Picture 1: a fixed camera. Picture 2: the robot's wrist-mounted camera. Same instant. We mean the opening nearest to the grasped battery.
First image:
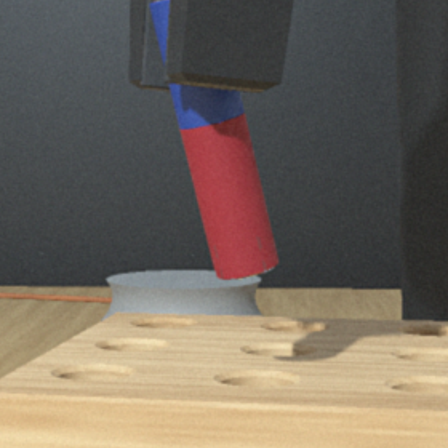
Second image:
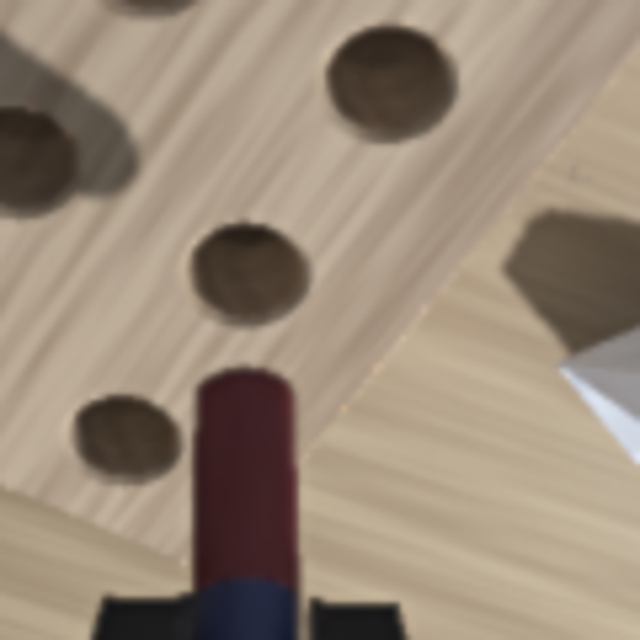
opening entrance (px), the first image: (257, 378)
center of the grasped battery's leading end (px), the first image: (247, 270)
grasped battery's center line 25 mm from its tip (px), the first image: (211, 118)
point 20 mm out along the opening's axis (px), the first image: (259, 258)
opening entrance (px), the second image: (245, 275)
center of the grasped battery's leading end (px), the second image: (244, 393)
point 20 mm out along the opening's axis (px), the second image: (243, 390)
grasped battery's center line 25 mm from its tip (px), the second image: (246, 606)
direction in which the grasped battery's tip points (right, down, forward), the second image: [-0.02, -0.80, 0.61]
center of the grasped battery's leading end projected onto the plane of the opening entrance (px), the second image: (245, 289)
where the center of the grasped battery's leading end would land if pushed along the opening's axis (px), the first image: (246, 379)
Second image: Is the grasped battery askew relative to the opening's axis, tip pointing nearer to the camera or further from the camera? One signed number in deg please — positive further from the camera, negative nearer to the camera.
-15
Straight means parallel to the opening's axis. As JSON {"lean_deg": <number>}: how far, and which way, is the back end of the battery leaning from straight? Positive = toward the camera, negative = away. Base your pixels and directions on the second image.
{"lean_deg": -15}
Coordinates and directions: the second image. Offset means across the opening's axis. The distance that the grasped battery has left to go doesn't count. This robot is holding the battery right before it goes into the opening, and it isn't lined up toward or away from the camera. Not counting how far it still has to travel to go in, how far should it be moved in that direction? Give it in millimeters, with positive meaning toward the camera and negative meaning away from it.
+2.0 mm
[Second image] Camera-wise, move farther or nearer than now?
Nearer
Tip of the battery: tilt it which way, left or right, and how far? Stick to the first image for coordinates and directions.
14° to the left
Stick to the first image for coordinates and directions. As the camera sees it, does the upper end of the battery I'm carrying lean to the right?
No
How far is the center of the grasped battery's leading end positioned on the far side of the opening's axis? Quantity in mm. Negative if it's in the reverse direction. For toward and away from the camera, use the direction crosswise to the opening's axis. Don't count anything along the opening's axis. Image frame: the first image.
-0.8
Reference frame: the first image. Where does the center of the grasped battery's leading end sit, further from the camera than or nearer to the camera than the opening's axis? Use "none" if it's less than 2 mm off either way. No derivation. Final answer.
none
